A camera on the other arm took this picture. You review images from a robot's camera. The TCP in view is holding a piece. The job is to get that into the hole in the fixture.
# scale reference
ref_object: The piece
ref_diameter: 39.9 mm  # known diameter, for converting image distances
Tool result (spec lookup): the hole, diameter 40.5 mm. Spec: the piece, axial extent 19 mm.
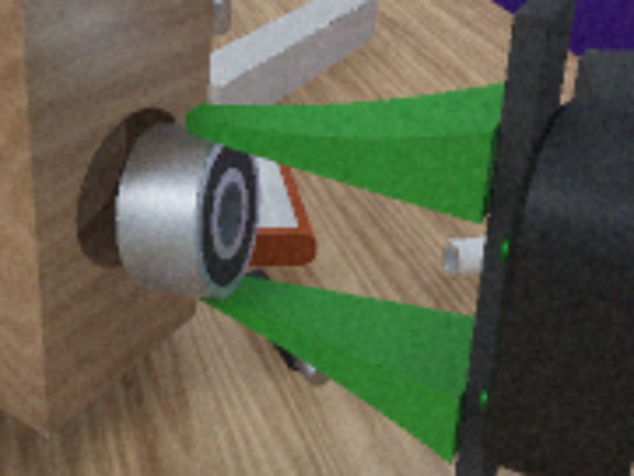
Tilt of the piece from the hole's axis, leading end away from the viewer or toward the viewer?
Toward

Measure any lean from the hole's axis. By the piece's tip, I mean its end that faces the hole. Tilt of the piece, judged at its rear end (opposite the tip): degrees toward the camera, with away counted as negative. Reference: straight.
-3°

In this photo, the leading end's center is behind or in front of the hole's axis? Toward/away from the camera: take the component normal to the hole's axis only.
Behind

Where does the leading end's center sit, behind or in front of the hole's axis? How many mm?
Behind, 4.1 mm

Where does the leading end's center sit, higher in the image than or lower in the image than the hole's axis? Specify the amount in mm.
Lower, 1.7 mm

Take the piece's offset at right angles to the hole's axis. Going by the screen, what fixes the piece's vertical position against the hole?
Bring it higher

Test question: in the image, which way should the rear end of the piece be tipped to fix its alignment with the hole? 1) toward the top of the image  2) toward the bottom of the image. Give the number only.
2
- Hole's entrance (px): (133, 189)
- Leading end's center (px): (157, 207)
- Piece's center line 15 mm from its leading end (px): (215, 212)
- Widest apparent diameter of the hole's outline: 169 px
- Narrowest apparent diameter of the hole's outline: 93 px
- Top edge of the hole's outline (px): (166, 111)
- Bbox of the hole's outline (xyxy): [76, 107, 183, 267]
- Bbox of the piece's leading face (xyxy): [116, 123, 192, 289]
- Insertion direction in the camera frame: [-0.82, -0.35, 0.45]
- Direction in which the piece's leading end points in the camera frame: [-0.92, -0.09, 0.38]
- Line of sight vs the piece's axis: 64°
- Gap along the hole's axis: 5.6 mm
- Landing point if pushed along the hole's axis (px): (139, 199)
